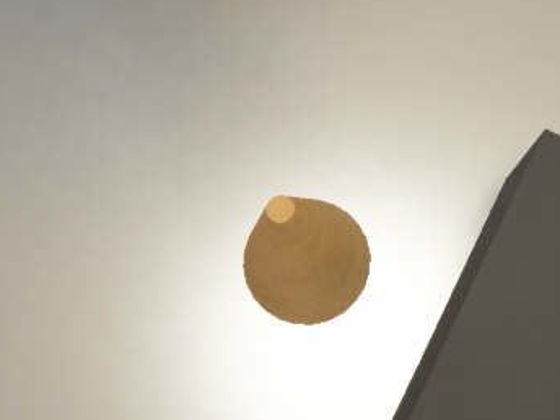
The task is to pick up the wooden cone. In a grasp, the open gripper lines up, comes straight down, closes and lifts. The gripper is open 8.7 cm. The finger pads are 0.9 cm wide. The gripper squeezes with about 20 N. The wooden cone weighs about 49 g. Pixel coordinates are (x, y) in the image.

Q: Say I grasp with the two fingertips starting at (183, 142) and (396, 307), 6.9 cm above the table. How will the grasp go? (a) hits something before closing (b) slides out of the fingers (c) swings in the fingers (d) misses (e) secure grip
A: e
